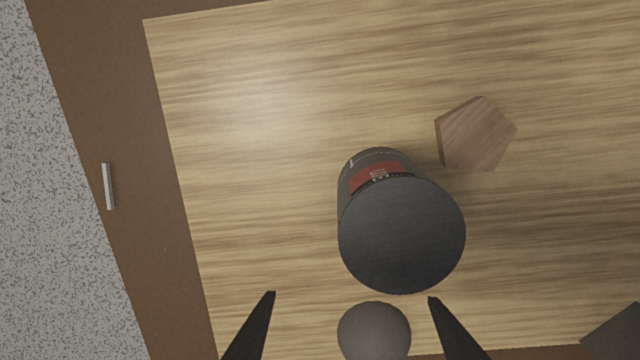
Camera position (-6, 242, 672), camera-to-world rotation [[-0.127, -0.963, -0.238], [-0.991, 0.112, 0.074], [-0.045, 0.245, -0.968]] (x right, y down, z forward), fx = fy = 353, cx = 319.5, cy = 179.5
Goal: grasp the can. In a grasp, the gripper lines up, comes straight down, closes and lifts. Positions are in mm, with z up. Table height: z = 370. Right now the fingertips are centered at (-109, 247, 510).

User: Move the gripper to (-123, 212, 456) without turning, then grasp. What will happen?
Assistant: It slips out as the fingers close.

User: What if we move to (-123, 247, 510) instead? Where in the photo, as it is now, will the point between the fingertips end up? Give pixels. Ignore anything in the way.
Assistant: (353, 320)

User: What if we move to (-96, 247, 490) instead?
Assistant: (346, 254)
